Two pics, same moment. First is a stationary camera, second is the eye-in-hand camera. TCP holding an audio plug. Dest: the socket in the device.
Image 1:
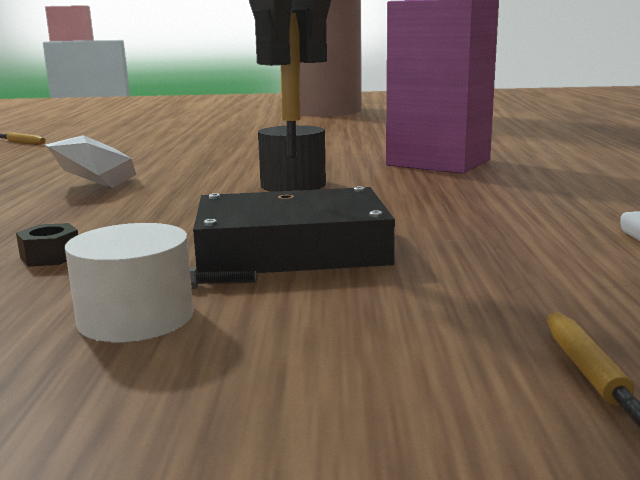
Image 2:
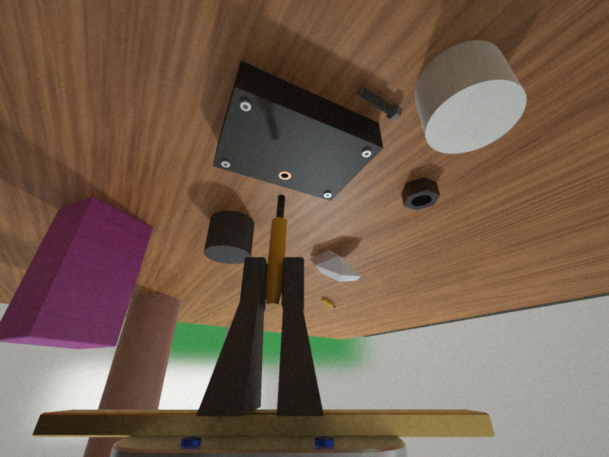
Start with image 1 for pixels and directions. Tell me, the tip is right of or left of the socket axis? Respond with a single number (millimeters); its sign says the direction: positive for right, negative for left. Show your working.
Tip at (291, 156), socket at (285, 196)
Gap along the axis ≈ 16.4 mm
Pushed straight in, it lands at (293, 199)
Its miss has a component of 7.2 px right
Scale that way ≈ 2.59 px/mm
Offset = 7.2 / 2.59 = 2.8 mm
=> 2.8
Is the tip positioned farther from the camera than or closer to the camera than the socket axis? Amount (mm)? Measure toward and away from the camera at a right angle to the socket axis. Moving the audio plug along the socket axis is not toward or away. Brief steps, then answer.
Image 1: tip at (291, 156), socket at (285, 196)
Image 2: tip at (281, 196), socket at (284, 175)
Let g be the gap along the axis, d the offset away from image 1's camera, and s the offset to the right in image 1
s ≈ 2.8 mm
In image 1 it looks 14.9 mm out along the axis: 0.97 g + 0.25 d = 14.9
In image 2 it looks -1.0 mm across the axis (right is positive): -0.4 d - 0.92 s = -1.0
Solving: g = 16.4 mm, d = -3.9 mm
=> 3.9 mm closer
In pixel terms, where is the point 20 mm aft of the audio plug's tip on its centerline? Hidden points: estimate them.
(290, 103)
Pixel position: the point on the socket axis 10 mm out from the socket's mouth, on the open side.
(284, 171)
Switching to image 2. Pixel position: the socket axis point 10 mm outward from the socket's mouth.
(284, 191)
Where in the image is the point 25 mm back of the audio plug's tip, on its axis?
(277, 243)
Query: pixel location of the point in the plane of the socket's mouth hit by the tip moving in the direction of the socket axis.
(283, 169)
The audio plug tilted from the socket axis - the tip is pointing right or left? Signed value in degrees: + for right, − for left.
1
